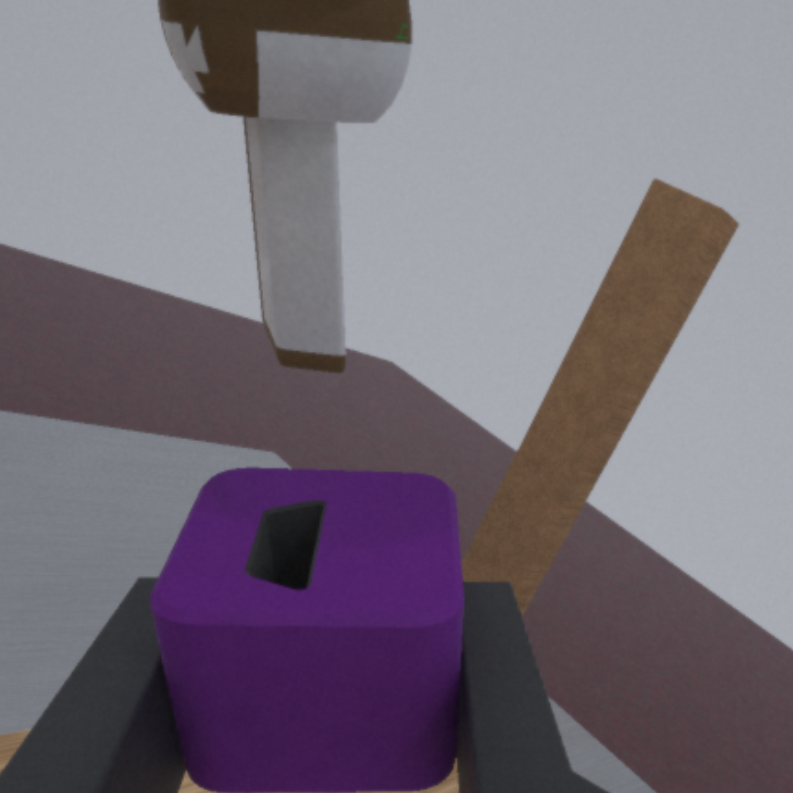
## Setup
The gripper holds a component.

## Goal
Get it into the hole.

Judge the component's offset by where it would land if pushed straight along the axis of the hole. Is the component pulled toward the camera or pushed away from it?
pushed

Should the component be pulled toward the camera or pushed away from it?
pulled

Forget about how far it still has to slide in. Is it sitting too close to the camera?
No

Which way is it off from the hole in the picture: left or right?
Right

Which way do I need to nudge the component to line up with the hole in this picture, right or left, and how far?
Left, 4 mm

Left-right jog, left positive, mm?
4 mm
